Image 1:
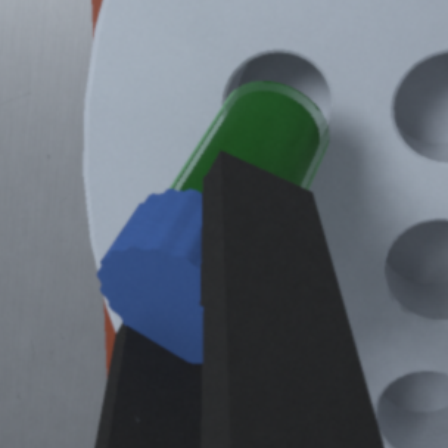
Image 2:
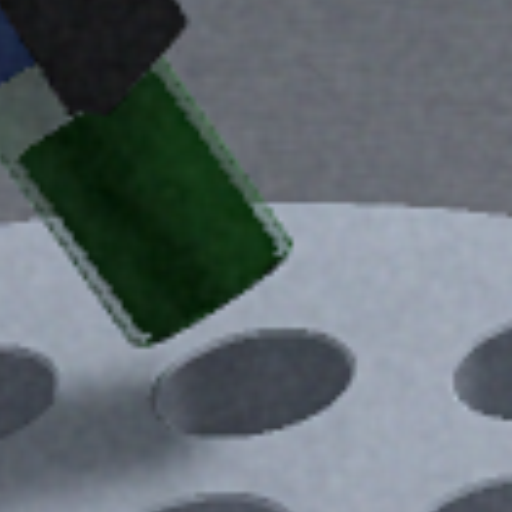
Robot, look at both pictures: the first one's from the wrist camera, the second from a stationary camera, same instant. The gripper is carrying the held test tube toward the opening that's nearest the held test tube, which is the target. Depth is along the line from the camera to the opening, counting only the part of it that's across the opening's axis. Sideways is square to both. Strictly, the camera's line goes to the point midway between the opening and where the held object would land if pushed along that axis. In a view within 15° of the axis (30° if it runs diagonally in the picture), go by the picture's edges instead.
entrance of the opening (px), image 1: [277, 106]
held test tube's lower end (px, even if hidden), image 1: [276, 124]
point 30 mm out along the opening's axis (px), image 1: [263, 129]
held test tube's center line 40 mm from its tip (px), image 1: [198, 268]
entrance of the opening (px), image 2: [253, 381]
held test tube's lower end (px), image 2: [217, 299]
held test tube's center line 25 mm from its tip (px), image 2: [97, 130]
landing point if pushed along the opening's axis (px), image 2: [236, 386]
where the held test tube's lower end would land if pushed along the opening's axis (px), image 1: [281, 114]
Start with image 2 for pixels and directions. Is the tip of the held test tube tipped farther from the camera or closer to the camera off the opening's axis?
closer
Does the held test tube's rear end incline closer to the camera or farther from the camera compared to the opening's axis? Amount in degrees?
farther, 23.5°
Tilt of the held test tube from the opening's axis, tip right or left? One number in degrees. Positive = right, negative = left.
21.9
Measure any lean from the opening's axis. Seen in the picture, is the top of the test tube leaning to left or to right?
left
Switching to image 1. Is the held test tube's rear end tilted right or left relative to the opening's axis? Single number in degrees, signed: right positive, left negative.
-13.6
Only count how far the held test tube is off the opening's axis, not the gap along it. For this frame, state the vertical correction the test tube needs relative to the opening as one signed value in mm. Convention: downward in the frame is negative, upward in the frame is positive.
+1.9 mm
